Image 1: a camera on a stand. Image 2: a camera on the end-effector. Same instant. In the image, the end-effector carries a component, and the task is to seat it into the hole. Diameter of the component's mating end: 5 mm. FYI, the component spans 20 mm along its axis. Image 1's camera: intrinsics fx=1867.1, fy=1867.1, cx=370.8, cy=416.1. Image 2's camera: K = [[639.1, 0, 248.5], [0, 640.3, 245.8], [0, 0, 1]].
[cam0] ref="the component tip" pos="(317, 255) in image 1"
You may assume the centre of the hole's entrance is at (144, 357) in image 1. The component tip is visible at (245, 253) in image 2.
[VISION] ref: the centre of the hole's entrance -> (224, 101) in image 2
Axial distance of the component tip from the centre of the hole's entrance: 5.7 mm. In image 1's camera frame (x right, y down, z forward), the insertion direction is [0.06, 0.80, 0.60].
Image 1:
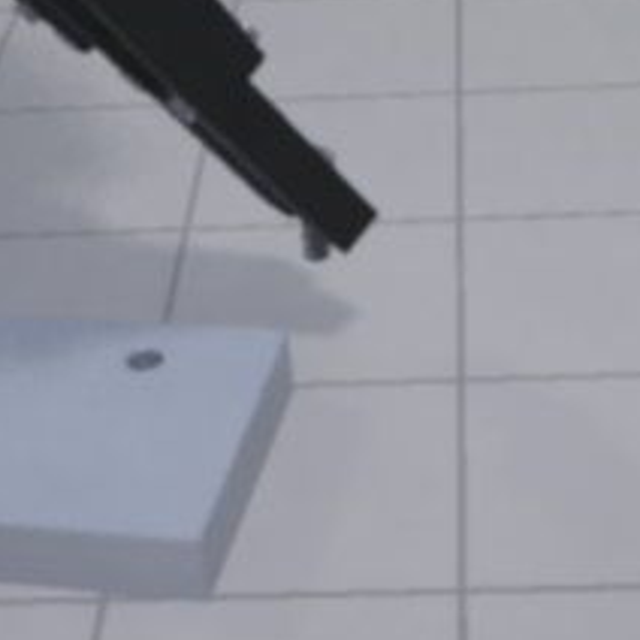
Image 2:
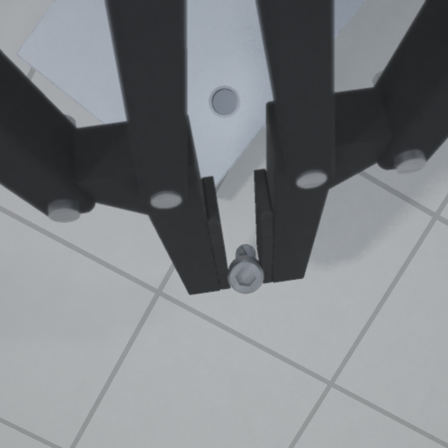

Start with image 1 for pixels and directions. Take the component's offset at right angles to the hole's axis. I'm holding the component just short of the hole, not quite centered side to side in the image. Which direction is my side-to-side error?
Rightward.
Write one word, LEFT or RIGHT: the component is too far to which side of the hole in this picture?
RIGHT
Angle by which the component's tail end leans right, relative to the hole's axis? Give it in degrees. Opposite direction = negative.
+2
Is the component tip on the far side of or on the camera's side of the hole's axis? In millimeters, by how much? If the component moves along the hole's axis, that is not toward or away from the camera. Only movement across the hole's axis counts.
Far side, 17.1 mm
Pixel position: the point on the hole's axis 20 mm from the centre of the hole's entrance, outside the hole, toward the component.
(128, 259)
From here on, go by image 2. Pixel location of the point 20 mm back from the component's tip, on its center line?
(245, 276)
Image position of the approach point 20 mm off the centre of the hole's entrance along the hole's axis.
(222, 100)
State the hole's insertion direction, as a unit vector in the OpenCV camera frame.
[-0.02, -0.21, 0.98]
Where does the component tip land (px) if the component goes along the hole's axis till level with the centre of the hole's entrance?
(245, 248)
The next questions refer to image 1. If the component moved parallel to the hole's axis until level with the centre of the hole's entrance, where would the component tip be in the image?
(319, 282)
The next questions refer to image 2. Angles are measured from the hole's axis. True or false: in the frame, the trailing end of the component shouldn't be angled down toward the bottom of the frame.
True
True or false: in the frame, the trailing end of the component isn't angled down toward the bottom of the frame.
False
